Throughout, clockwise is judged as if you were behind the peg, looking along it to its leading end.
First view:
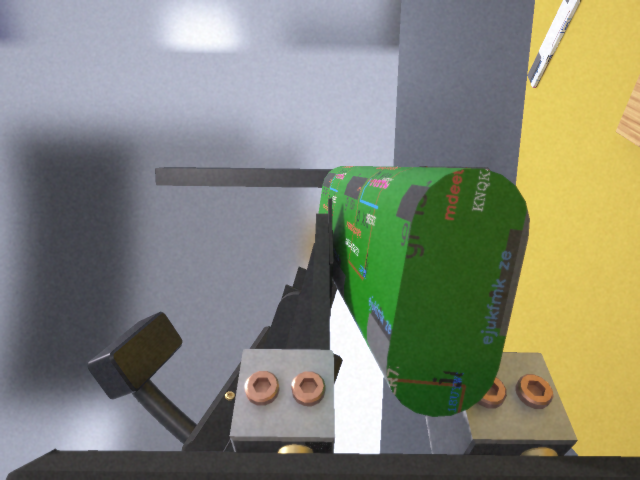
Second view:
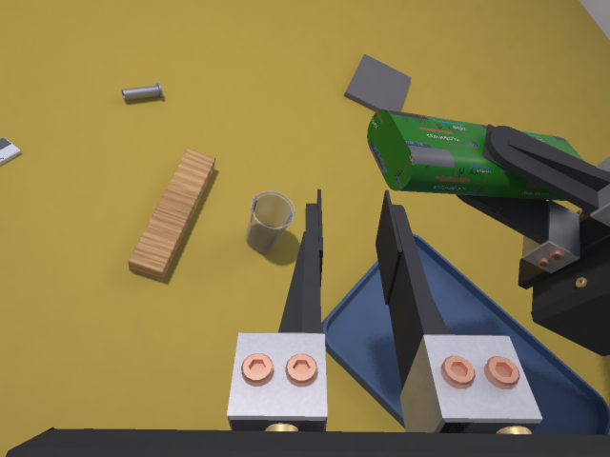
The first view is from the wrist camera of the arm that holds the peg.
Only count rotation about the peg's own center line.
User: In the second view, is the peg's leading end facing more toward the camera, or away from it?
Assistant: Toward
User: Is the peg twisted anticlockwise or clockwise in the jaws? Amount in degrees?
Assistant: 8° clockwise
